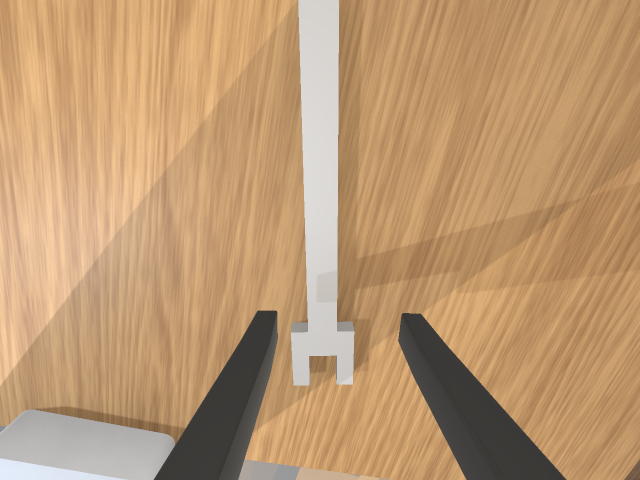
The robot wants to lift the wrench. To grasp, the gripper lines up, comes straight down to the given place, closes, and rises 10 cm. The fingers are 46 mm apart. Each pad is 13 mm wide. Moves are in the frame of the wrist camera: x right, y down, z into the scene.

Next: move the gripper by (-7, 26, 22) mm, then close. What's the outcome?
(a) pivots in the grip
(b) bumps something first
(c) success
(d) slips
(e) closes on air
e

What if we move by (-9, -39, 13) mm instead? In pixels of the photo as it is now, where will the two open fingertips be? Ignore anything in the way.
(260, 223) and (369, 226)

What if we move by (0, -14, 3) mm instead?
(278, 286) and (397, 288)
